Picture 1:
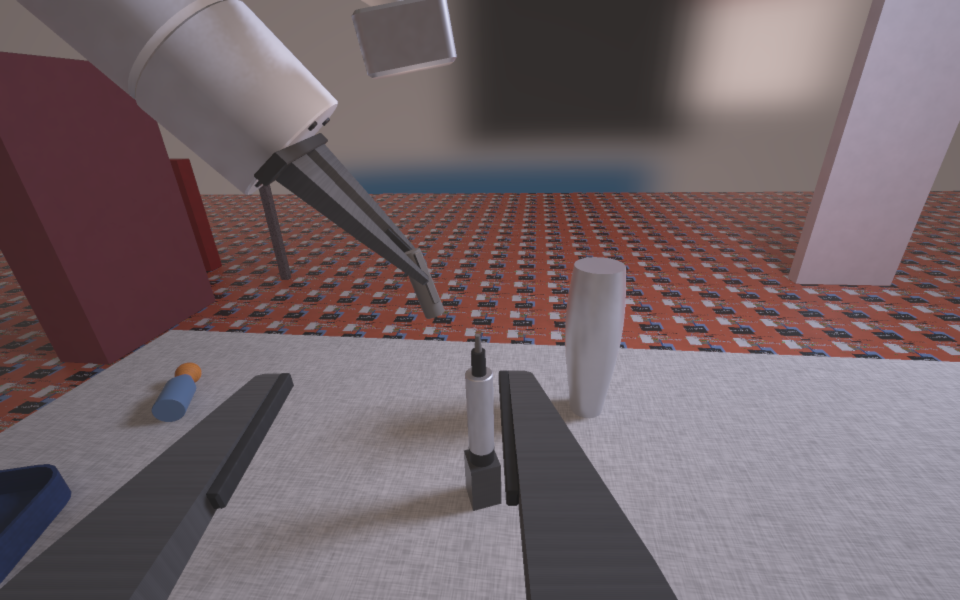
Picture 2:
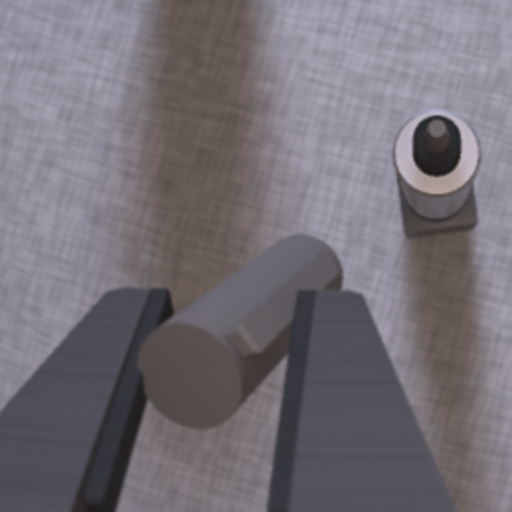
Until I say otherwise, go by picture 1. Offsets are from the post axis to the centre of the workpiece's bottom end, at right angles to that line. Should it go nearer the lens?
Yes

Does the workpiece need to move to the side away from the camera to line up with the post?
No

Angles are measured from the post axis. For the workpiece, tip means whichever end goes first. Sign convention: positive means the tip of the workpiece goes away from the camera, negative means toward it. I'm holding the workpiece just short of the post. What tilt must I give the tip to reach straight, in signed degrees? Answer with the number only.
8

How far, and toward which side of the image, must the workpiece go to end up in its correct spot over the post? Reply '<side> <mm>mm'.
right 24.2mm

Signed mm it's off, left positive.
24.2 mm

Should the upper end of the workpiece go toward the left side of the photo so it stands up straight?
No

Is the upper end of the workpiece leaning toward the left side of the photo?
Yes
